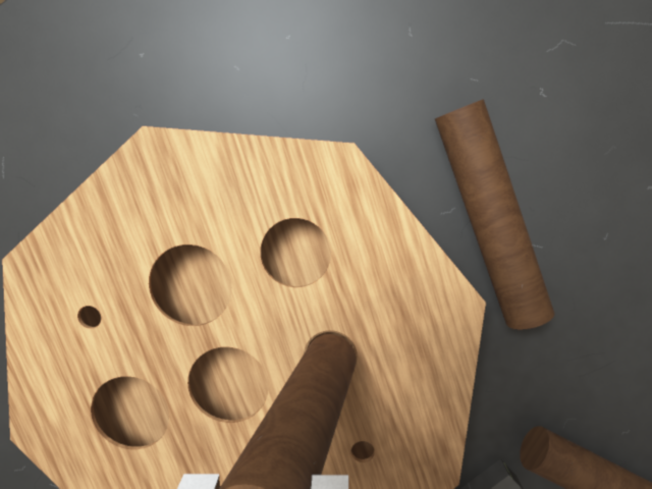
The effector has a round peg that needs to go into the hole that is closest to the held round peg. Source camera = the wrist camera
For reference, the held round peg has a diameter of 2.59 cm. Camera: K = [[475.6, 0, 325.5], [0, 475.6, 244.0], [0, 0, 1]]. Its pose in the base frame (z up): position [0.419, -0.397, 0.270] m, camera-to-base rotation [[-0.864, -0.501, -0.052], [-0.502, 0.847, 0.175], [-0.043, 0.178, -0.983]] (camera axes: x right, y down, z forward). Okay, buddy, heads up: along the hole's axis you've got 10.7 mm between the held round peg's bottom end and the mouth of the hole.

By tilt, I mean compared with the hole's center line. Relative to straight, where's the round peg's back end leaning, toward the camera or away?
It's leaning toward the camera.
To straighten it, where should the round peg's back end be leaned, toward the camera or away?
It should be leaned away from the camera.
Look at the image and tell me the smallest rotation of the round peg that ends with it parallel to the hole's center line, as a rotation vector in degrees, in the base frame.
[2, -8, 0]
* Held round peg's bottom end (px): (330, 358)
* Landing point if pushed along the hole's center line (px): (331, 350)
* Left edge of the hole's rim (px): (305, 353)
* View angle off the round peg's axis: 24°
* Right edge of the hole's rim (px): (354, 358)
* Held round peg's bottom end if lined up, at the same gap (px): (329, 364)
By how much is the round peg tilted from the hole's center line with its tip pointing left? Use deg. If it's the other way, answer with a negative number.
-8
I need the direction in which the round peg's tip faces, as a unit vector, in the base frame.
[-0.14, -0.04, -0.99]
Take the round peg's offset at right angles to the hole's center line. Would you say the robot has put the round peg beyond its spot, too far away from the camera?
No
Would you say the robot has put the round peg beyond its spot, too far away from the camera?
No
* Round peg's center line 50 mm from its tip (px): (309, 404)
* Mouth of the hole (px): (330, 356)
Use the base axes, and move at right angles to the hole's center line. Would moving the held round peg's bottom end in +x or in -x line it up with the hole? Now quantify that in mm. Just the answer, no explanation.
-x, 1.0 mm
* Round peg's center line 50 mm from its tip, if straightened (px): (326, 409)
